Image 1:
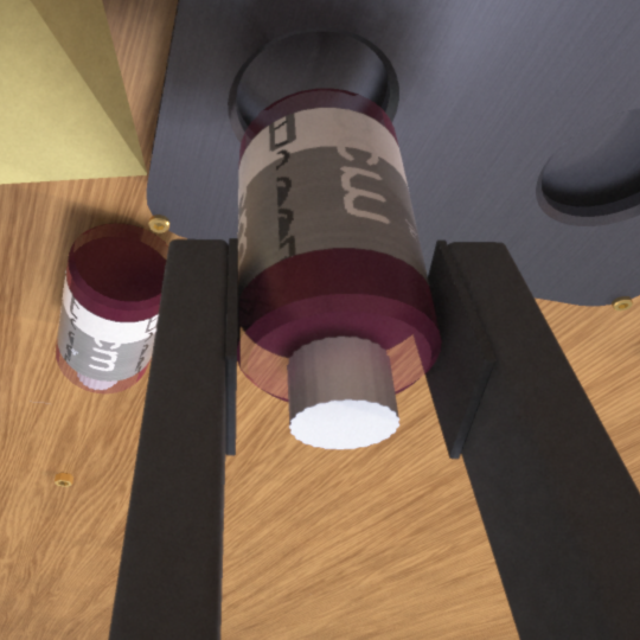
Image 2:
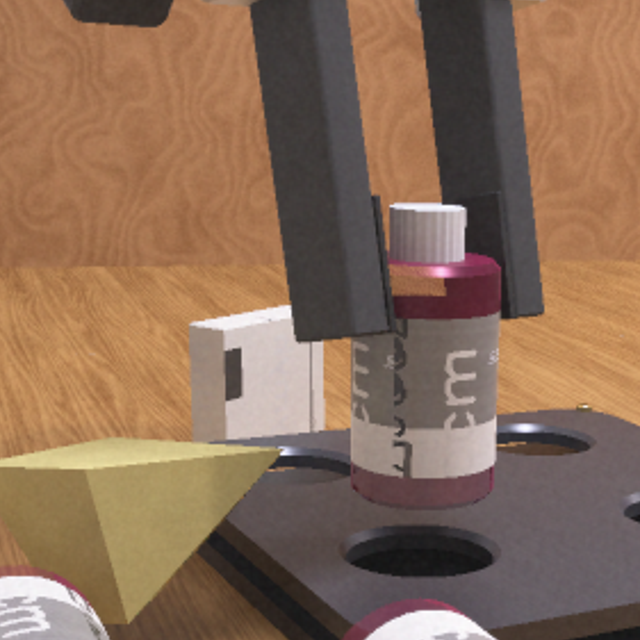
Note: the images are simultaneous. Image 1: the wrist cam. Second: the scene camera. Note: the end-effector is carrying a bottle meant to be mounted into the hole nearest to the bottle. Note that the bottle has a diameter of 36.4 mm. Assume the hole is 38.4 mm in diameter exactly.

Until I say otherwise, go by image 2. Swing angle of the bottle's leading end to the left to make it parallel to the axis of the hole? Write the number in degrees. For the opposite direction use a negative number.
0
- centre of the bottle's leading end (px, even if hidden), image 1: [316, 150]
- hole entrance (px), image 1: [312, 107]
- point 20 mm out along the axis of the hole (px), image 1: [318, 160]
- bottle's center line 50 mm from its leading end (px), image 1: [333, 324]
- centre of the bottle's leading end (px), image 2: [422, 491]
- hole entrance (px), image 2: [420, 549]
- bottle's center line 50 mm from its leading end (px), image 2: [425, 295]
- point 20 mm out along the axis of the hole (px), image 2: [421, 475]
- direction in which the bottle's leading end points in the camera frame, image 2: [-0.04, 0.94, 0.33]
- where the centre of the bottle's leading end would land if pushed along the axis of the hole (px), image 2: [421, 550]
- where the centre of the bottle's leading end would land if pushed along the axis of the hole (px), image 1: [312, 109]

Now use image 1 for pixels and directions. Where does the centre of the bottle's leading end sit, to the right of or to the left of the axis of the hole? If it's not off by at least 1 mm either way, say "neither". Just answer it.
neither
